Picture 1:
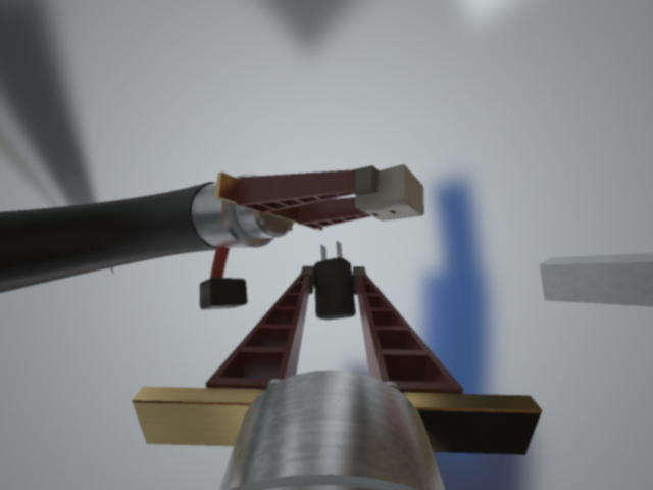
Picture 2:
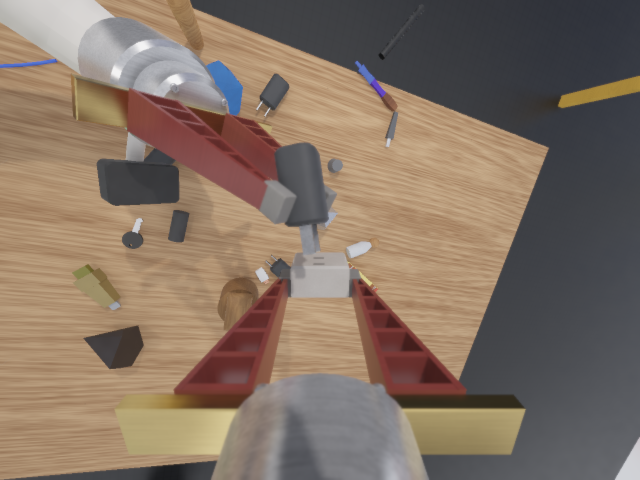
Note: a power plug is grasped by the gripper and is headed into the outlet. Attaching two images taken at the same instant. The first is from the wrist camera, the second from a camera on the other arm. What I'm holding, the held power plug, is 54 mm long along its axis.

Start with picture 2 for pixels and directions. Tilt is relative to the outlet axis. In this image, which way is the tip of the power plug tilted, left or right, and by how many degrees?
Right, 8 degrees
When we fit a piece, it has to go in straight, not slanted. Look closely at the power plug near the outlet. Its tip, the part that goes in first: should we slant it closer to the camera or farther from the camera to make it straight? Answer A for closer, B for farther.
B
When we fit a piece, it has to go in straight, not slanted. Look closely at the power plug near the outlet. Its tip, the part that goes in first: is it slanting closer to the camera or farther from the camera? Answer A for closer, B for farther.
A
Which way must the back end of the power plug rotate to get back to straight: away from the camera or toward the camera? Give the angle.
Toward the camera, 13°
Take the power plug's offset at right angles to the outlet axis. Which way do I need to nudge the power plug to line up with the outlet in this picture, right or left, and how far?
Right, 3.9 mm
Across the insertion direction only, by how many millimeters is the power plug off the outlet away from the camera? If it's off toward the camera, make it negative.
-41.3 mm
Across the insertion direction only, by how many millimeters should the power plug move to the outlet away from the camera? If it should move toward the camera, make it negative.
+41.3 mm
